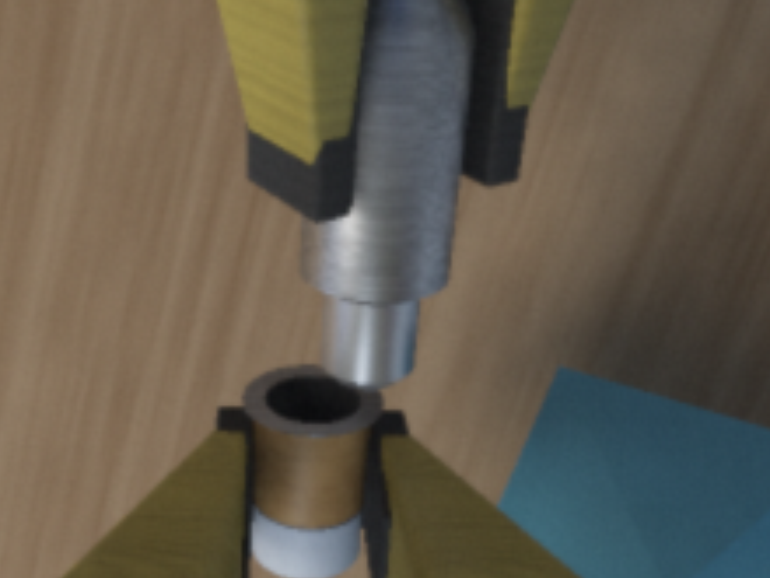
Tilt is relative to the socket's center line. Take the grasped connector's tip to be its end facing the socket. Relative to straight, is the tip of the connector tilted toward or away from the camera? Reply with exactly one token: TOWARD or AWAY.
TOWARD

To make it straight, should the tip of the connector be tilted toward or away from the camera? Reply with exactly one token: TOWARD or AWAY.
AWAY

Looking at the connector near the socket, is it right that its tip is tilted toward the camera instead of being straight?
Yes

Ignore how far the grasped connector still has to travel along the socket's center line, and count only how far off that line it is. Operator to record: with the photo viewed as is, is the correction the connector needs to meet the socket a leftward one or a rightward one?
Leftward

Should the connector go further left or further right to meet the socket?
left

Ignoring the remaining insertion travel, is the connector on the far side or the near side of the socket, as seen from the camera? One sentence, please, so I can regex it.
It is on the far side.

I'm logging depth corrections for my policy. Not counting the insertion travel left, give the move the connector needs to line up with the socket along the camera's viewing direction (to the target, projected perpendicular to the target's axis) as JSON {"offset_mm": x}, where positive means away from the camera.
{"offset_mm": -2.5}

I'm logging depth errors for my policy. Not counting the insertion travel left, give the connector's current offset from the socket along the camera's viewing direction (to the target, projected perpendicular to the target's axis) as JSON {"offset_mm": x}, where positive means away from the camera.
{"offset_mm": 2.5}
